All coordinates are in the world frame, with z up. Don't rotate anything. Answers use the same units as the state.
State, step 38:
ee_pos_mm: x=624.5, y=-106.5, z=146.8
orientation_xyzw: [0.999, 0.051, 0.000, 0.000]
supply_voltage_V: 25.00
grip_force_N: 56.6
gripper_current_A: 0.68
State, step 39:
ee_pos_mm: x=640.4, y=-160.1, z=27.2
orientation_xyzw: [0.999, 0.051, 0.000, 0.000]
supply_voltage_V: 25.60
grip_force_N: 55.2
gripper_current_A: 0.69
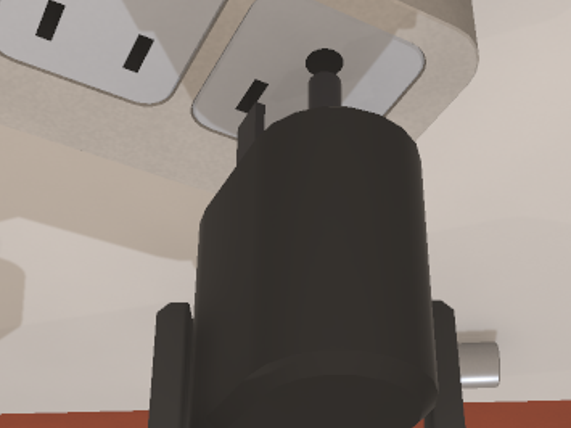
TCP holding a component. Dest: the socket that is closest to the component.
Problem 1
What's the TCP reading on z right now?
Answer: 27.2 mm
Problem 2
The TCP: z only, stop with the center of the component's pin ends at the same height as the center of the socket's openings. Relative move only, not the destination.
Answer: x=0.0, y=0.0, z=-3.6
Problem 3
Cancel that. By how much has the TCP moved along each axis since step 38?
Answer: x=15.9, y=-53.6, z=-119.6
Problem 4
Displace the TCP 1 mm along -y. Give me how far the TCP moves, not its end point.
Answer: x=0.0, y=-1.0, z=0.0
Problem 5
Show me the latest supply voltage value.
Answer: 25.60 V
